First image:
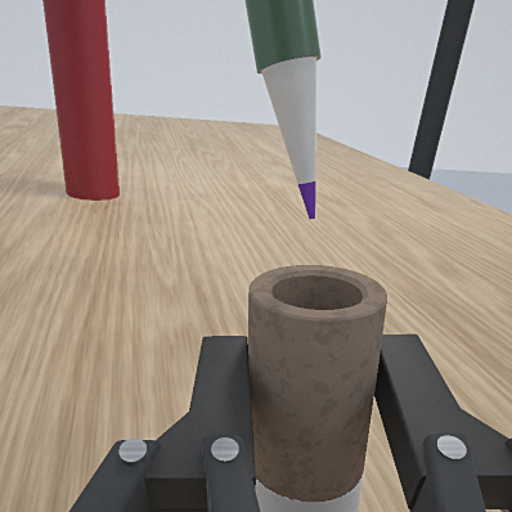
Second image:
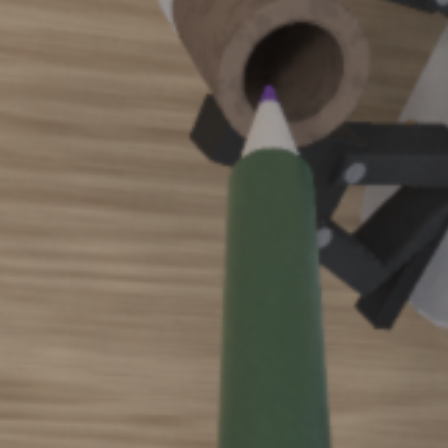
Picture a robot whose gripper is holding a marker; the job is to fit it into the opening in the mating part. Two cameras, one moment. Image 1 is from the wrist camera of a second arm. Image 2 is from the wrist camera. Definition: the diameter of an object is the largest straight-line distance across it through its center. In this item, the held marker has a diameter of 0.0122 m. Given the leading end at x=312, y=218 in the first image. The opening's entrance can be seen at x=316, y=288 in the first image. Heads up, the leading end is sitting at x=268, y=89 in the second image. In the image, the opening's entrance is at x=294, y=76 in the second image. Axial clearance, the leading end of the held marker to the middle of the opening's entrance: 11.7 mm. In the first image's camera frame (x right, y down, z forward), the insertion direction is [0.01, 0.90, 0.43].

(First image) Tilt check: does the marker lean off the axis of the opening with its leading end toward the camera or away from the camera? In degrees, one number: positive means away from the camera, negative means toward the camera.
-9
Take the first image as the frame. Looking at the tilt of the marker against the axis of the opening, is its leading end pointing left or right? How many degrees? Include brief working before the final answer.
Leading end at x=312, y=218
30 mm back along its center line: x=288, y=60
If it were straight, that would be at x=323, y=53
The difference has a component of 35.6 px left
At about 5.54 px/mm, that's 35.6 / 5.54 = 6.4 mm
Its back end leans asin(6.4 / 30) = 12° that way, so its leading end points right
Answer: right, 12°
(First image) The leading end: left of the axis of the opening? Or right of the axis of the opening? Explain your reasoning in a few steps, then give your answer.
Leading end at x=312, y=218, opening at x=316, y=288
Gap along the axis ≈ 11.7 mm
Pushed straight in, it lands at x=308, y=272
Its miss has a component of 9.1 px left
Scale that way ≈ 4.96 px/mm
Offset = 9.1 / 4.96 = 1.8 mm
Answer: left
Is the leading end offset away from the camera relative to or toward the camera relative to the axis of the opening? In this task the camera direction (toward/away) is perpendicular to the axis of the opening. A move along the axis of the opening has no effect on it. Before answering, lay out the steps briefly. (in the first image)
The first image: leading end at x=312, y=218, opening at x=316, y=288
The second image: leading end at x=268, y=89, opening at x=294, y=76
Let g be the gap along the axis, d the offset away from the first image's camera, and s the offset to the right in the first image
s ≈ -1.8 mm
In the first image it looks 14.0 mm out along the axis: 0.92 g + 0.39 d = 14.0
In the second image it looks -1.1 mm out along the axis: 0.44 g - 0.85 d - 0.29 s = -1.1
Solving: g = 11.8 mm, d = 8.0 mm
Answer: away
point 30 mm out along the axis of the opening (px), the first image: x=328, y=128
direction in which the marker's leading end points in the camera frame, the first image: [0.19, 0.95, 0.25]
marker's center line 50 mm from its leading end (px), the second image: x=271, y=271
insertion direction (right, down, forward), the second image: [-0.12, -0.58, 0.80]
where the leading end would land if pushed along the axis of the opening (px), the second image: x=251, y=64
